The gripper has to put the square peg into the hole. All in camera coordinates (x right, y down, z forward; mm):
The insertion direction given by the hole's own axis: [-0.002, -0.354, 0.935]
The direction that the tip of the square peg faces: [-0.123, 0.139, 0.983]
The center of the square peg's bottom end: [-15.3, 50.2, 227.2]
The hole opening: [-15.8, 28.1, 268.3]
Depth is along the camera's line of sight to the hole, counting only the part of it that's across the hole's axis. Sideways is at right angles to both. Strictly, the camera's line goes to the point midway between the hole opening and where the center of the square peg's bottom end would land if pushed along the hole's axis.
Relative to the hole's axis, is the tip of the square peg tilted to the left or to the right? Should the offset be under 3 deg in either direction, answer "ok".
Left

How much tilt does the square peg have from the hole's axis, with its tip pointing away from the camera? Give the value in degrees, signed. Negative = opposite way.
29

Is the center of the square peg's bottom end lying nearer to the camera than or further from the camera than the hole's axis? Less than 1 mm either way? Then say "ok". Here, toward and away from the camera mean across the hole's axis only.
Further

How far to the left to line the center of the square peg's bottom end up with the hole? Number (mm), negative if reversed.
1.2
